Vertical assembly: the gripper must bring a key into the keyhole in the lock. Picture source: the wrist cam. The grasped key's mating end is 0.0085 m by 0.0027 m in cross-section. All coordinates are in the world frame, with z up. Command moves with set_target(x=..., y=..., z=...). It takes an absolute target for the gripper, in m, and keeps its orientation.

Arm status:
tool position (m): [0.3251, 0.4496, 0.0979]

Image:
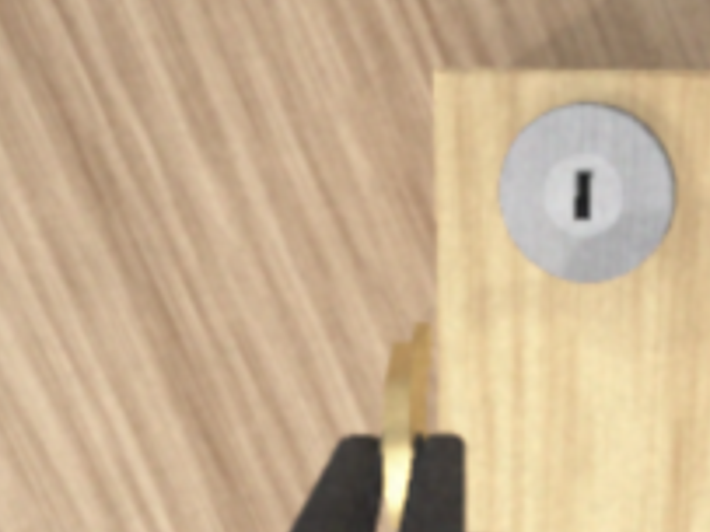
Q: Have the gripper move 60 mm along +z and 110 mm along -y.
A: set_target(x=0.3251, y=0.3396, z=0.1579)
